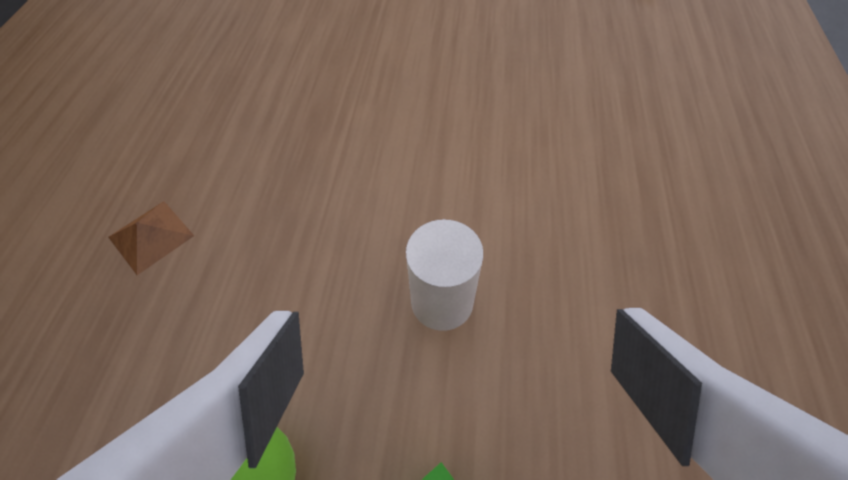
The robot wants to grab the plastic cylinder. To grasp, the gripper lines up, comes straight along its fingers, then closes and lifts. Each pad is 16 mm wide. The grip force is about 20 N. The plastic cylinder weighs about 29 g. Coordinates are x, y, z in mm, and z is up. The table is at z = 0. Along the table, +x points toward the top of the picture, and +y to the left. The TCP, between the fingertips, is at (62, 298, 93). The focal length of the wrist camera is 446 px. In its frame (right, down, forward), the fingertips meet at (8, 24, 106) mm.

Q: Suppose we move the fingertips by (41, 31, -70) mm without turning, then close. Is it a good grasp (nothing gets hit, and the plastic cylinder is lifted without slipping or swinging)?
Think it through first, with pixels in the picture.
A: Open fingertips: (282, 301) and (458, 300)
Their height above the table: 23 mm
Way in: a finger hits the plastic cylinder at (461, 293).
Answer: No

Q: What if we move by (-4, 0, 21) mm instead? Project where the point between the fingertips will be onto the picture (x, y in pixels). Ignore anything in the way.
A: (462, 328)

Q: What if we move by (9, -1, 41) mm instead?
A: (471, 213)

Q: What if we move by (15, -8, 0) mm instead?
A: (486, 285)
